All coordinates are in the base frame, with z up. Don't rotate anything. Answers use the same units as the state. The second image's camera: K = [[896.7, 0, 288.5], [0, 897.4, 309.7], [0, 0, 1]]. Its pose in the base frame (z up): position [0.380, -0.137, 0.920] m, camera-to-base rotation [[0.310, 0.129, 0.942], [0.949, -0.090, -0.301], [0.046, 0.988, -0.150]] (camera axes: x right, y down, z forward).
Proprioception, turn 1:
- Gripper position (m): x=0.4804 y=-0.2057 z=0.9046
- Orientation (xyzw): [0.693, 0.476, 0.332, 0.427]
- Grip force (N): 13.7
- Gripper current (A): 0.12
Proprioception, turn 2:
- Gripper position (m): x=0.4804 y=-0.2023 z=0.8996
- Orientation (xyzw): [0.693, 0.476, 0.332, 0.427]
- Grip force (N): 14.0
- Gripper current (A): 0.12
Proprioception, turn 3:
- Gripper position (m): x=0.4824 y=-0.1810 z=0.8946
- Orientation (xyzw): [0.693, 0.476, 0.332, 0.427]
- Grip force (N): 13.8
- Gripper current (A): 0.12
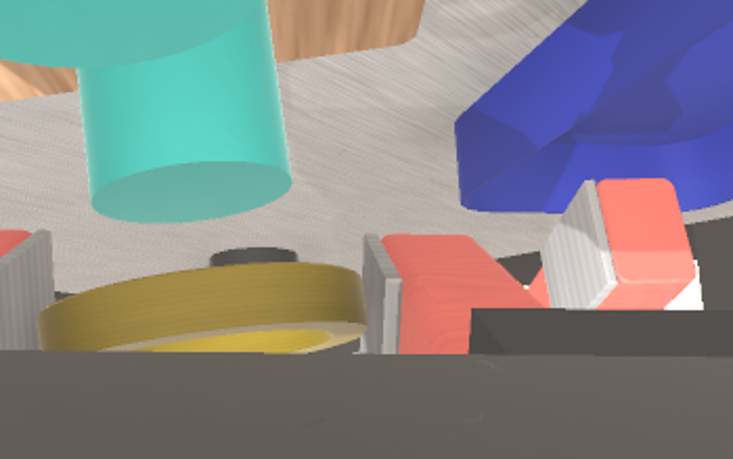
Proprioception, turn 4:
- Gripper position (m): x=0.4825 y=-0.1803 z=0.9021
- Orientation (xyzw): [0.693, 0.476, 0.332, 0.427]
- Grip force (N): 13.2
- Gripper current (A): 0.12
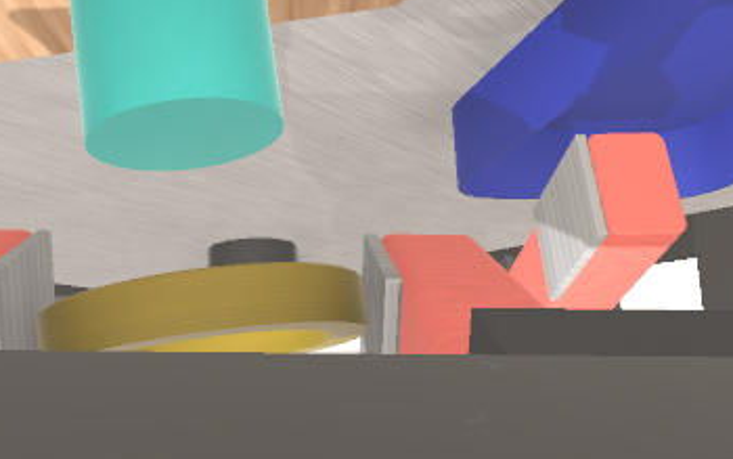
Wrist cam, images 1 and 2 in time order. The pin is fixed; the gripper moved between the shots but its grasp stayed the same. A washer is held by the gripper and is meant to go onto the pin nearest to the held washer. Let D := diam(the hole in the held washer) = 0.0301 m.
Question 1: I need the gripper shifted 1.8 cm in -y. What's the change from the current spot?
x=0.0000 y=-0.0180 z=0.0000
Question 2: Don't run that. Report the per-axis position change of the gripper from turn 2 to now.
x=0.0021 y=0.0220 z=0.0025
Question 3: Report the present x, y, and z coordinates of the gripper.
x=0.4825 y=-0.1803 z=0.9021
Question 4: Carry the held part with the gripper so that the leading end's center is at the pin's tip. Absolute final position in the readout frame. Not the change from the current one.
x=0.4831 y=-0.1821 z=0.8811
